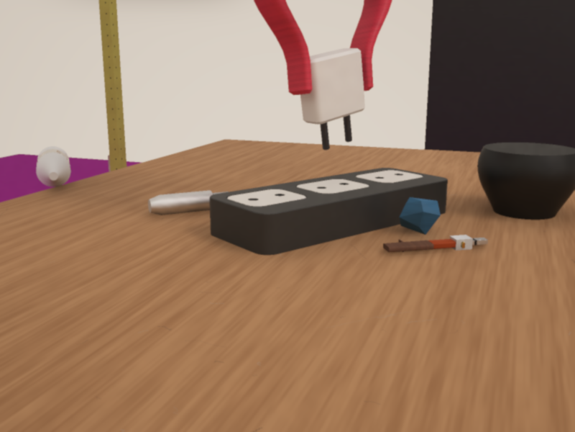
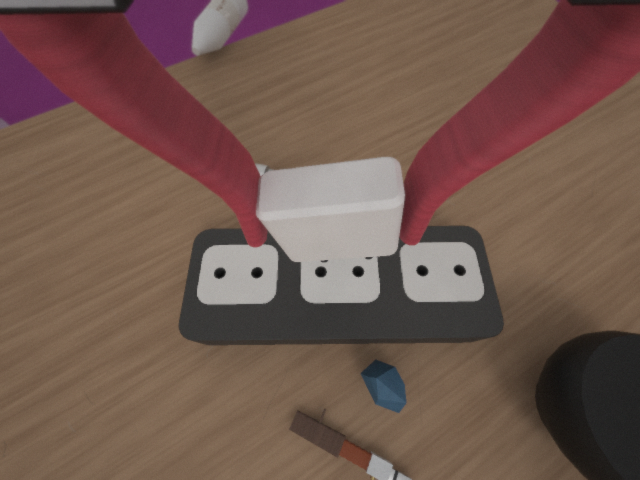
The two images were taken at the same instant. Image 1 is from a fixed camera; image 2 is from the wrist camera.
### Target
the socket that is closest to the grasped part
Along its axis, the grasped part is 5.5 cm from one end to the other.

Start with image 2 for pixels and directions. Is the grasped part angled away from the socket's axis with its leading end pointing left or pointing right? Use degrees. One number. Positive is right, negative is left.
+9

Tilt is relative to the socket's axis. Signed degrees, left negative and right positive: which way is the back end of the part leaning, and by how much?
-9°

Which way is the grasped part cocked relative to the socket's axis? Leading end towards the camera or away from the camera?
away

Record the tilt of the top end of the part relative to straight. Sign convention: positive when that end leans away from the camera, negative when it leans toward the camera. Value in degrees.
-3°

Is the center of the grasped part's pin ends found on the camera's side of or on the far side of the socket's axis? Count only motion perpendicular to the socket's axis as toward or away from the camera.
camera's side

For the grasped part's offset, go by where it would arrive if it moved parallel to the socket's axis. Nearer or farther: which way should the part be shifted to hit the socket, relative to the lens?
Farther

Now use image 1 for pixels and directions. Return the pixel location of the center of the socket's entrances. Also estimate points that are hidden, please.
[332, 185]

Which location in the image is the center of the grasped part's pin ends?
[337, 145]

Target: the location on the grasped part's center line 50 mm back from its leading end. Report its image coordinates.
[329, 62]

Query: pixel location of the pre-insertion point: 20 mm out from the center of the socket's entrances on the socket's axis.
[333, 153]

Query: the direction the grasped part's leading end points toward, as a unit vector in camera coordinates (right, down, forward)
[0.12, 0.93, 0.36]

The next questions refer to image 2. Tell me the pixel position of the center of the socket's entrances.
[339, 271]

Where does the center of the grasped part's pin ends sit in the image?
[346, 256]

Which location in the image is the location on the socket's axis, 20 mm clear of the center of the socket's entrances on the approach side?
[341, 257]

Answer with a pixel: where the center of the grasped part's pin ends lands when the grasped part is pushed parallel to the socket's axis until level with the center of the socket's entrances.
[342, 275]

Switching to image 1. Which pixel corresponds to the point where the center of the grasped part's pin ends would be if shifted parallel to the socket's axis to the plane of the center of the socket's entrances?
[336, 185]
